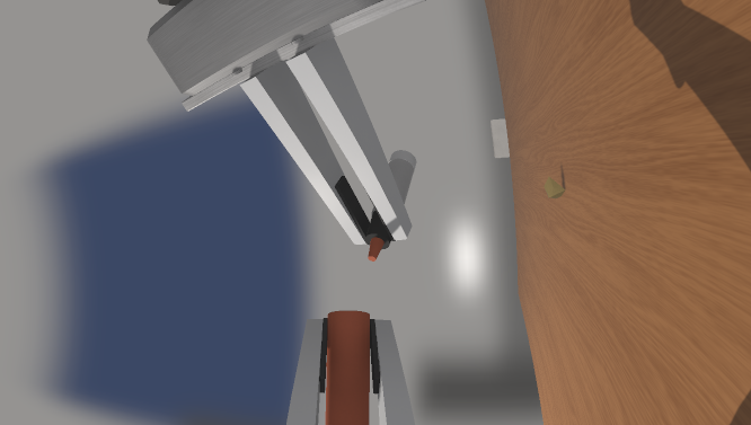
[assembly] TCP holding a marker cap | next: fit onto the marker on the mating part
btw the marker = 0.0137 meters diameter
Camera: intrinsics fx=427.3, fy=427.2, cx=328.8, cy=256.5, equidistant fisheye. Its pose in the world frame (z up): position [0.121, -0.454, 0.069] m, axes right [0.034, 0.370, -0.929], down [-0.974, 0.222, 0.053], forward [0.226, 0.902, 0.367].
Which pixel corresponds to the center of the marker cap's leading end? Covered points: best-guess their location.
(348, 314)

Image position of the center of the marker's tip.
(371, 258)

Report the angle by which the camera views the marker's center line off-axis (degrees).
57 degrees

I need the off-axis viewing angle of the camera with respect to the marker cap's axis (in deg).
80 degrees

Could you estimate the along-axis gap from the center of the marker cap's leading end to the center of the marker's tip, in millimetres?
32.3 mm

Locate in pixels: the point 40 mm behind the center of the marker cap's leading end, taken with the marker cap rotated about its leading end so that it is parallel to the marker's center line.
(319, 398)

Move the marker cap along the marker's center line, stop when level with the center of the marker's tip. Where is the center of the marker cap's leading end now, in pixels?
(368, 255)

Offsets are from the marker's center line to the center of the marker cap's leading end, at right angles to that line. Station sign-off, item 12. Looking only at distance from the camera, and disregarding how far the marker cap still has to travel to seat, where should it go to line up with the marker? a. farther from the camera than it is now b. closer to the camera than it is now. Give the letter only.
a

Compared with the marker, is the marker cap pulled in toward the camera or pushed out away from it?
Pulled in

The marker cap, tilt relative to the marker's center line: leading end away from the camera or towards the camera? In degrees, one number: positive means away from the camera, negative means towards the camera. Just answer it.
-14

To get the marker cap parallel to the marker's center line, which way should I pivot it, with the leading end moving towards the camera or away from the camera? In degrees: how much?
Away, 14 degrees

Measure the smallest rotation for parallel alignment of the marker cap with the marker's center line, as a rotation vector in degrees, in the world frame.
[-2, 11, 19]

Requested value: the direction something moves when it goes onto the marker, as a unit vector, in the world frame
[0.90, 0.40, -0.15]

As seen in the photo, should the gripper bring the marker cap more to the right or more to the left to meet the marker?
It should bring it more to the right.

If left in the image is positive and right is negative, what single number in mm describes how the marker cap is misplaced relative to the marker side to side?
+1.9 mm

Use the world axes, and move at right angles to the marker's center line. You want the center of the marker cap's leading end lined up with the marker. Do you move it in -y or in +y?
+y

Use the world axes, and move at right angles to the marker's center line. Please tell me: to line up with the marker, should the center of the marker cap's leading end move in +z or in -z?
-z

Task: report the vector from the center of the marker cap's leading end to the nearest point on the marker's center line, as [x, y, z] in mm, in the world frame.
[-1.1, 2.1, -1.0]

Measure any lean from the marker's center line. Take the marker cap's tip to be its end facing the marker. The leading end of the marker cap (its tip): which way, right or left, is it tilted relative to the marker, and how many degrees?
Left, 18°

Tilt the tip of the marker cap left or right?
Right
